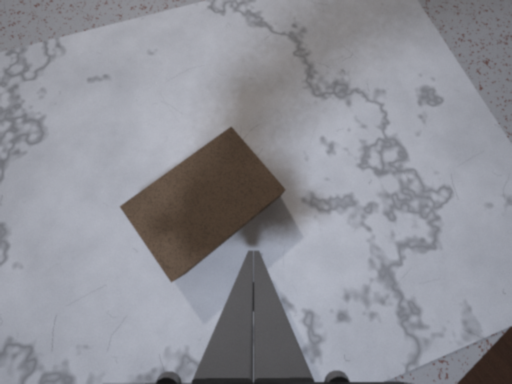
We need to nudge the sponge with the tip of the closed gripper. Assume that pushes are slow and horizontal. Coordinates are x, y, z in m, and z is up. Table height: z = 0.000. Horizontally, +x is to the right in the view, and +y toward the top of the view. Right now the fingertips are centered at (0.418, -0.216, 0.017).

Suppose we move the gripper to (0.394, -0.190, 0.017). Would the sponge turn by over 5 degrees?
No.
